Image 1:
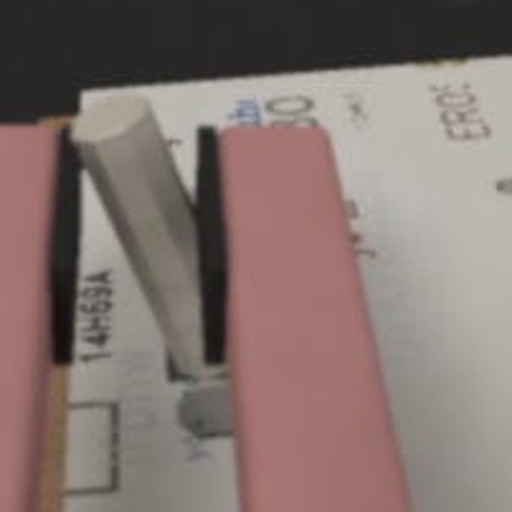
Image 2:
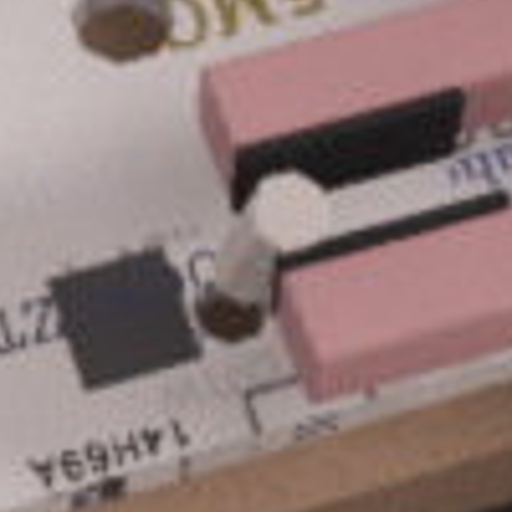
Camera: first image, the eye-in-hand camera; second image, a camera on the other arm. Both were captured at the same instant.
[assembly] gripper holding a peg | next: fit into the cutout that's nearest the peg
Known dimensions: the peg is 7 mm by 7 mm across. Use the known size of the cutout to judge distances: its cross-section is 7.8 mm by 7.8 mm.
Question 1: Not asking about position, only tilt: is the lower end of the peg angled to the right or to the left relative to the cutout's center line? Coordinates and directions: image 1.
Right

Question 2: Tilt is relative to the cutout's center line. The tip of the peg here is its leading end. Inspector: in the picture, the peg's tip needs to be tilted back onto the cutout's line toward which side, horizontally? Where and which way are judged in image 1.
Left

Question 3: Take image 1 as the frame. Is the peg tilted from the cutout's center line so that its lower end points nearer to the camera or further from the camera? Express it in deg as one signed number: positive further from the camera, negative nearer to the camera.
-0.4

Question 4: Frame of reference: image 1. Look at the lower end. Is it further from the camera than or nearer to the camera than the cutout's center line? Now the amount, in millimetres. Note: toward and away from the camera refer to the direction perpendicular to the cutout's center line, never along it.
1.3 mm nearer
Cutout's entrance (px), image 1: (217,408)
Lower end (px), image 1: (215,354)
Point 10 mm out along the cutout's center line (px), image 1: (210,323)
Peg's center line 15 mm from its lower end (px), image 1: (158,226)
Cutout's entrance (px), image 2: (231,306)
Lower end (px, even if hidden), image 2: (246,269)
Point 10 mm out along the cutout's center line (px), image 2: (237,262)
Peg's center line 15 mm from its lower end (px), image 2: (269,239)
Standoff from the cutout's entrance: 7.3 mm
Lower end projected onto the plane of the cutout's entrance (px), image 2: (242,301)
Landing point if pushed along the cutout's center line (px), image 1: (220,417)
